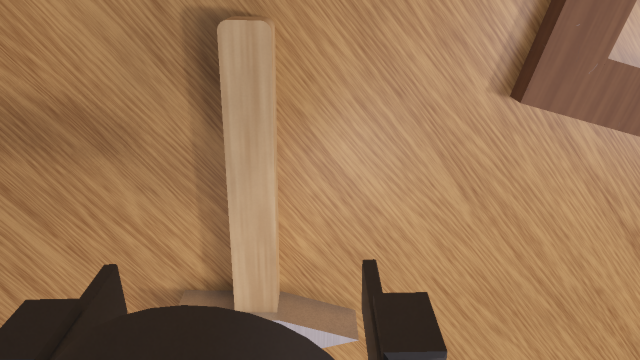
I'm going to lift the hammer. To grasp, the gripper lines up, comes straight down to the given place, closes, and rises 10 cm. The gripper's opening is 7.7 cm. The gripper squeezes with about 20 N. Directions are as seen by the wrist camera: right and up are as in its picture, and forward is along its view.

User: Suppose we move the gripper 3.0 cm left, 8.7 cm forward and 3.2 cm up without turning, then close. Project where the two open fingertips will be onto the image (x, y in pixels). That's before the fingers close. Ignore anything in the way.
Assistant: [135, 186] and [287, 183]

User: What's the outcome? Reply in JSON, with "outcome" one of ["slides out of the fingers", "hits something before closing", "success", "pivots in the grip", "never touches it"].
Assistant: {"outcome": "pivots in the grip"}

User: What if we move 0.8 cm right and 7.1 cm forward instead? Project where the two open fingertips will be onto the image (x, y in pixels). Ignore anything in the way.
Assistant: [201, 254] and [364, 251]

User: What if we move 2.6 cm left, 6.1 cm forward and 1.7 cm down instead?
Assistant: [120, 295] and [291, 292]

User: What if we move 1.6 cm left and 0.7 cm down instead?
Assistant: [75, 308] and [313, 303]

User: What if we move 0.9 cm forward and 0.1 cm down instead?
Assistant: [134, 285] and [359, 281]
